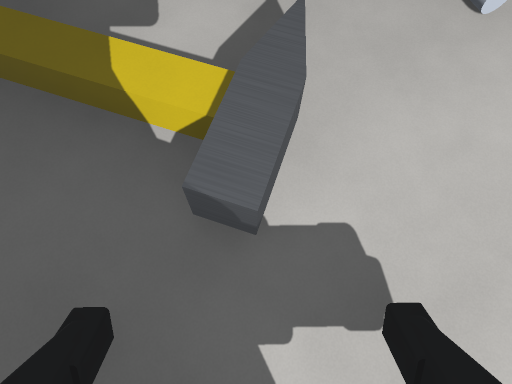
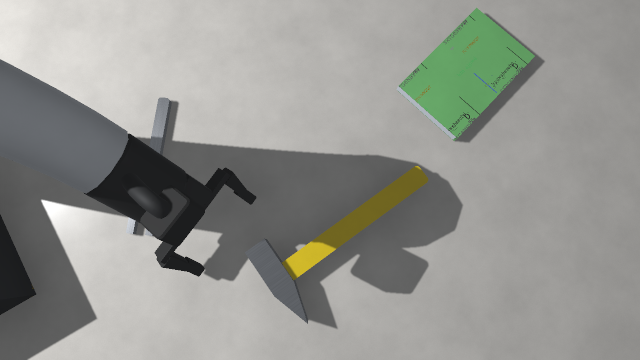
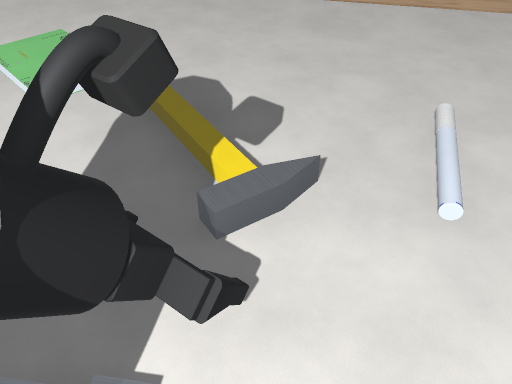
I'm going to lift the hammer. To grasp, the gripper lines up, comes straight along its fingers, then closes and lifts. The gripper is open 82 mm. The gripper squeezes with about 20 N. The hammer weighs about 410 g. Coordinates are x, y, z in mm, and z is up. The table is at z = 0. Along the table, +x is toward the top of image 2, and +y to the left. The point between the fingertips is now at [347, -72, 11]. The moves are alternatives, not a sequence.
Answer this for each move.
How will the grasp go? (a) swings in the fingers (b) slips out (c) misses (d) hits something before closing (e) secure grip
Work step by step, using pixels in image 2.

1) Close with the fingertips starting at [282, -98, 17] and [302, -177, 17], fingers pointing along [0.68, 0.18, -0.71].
Open fingertips: [247, 297] and [323, 277]
Their height above the table: 17 mm
Way in: clear.
The fingers overlap it by 16 mm from their tips.
Width at the pads: 27 mm
Once gripped, the pads press on it about 10° from head-on.
Weight: about 410 g
Center of mass: [285, 269]
The pads can hold that.
Answer: e

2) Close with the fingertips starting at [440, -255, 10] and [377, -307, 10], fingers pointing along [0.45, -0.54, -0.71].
Open fingertips: [391, 152] and [439, 207]
Their height above the table: 10 mm
Way in: clear.
The fingers overlap it by 17 mm from their tips.
Width at the pads: 23 mm
Once gripped, the pads press on it about 5° from head-on.
Weight: about 410 g
Center of mass: [285, 269]
That's more twist than the pads can resist.
Answer: a
